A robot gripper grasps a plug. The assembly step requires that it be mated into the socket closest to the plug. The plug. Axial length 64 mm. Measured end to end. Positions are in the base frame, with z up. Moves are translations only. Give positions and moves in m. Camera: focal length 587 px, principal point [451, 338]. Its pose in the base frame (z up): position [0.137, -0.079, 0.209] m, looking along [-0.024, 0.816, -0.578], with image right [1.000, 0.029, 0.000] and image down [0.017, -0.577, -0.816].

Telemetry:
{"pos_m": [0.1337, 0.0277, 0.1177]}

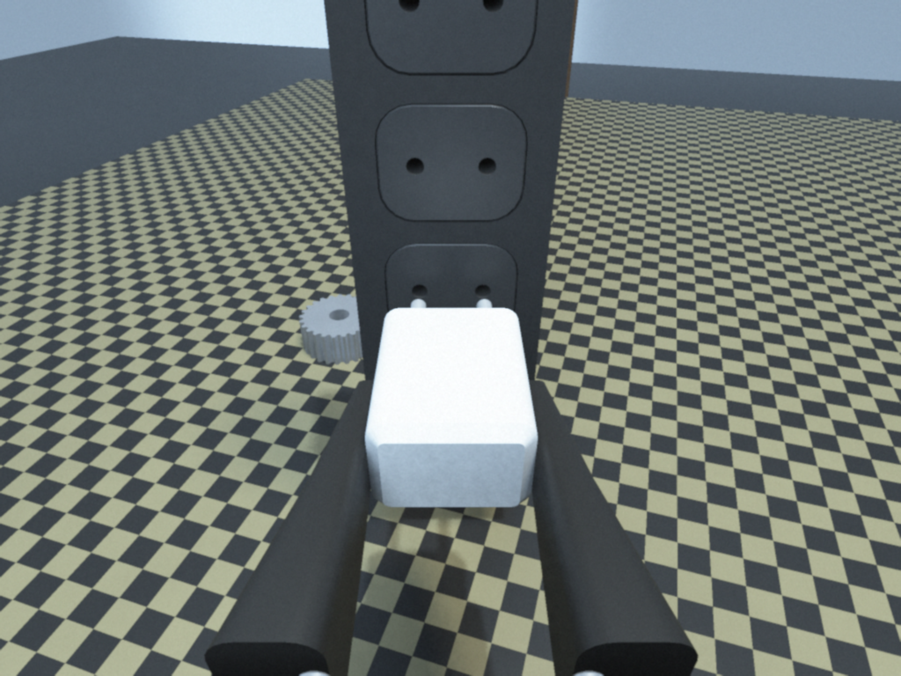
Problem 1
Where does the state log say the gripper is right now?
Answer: [0.1337, 0.0277, 0.1177]
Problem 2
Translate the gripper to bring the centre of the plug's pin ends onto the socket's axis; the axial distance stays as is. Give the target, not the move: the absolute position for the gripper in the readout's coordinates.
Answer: [0.1337, 0.0277, 0.1178]
